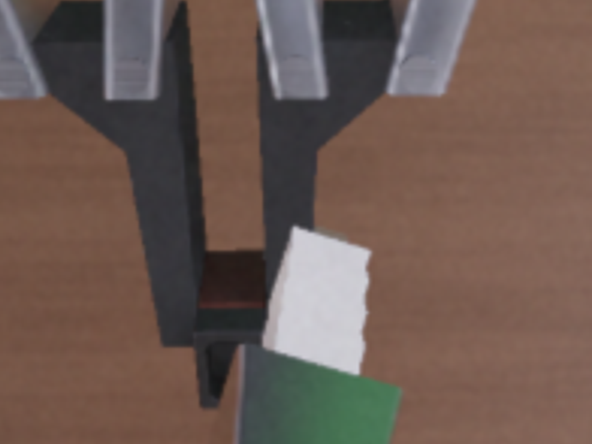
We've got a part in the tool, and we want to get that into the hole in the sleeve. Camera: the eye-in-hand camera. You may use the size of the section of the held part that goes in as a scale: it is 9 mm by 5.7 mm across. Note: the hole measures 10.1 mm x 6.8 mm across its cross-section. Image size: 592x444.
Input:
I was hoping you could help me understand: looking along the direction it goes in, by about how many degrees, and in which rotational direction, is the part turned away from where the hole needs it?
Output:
17.6° clockwise
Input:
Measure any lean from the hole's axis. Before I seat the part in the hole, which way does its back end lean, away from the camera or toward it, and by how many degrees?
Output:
Toward the camera, by 1.7 degrees.
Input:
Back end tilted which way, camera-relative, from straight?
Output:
Toward the camera.
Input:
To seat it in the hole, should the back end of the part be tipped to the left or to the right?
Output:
right
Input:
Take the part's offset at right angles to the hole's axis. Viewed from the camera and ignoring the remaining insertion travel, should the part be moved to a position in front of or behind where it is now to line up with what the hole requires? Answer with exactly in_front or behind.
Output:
behind
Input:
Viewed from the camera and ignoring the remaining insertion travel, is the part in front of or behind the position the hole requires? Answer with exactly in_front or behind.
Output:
in_front
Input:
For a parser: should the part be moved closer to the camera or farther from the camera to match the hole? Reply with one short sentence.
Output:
It should be moved farther from the camera.
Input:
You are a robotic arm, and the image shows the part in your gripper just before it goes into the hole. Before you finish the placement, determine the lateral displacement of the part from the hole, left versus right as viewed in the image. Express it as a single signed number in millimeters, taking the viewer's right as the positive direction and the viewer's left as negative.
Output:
+11.0 mm
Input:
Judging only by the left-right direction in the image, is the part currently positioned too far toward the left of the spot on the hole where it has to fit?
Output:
No
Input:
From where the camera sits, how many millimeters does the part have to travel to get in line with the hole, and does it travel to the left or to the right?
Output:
11.0 mm, to the left
